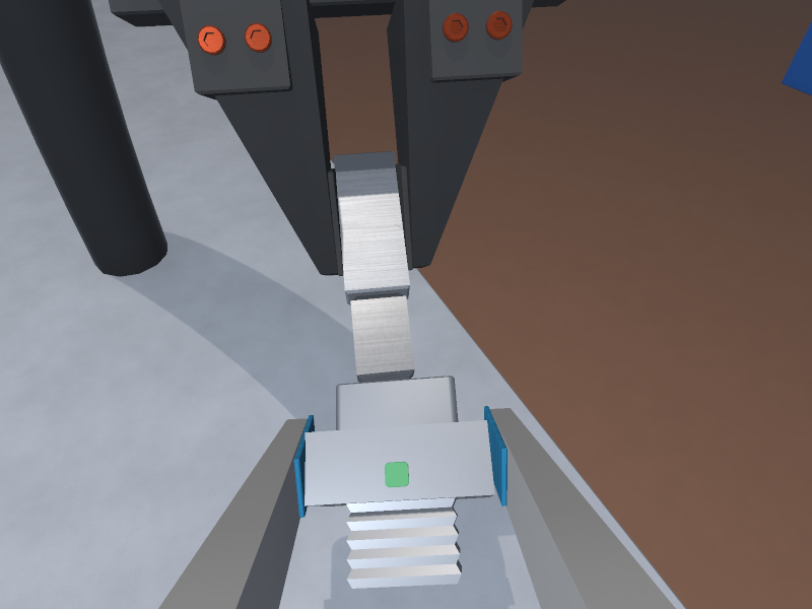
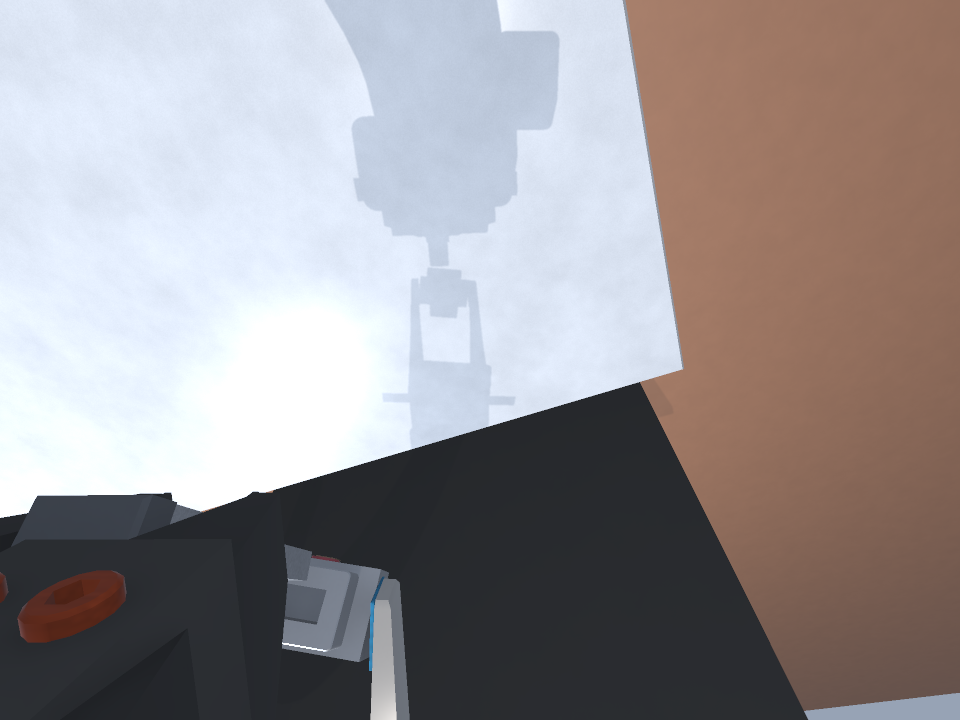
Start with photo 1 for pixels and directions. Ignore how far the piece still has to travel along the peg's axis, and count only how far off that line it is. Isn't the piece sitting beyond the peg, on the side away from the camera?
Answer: No
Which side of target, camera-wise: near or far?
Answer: Near.
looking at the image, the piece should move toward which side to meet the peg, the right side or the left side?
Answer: the left side
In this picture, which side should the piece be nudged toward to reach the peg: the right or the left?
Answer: It should be nudged toward the left.
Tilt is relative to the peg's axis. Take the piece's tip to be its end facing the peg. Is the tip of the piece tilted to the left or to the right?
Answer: The tip is tilted to the right.
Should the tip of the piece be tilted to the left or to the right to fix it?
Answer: The tip should be tilted to the left.
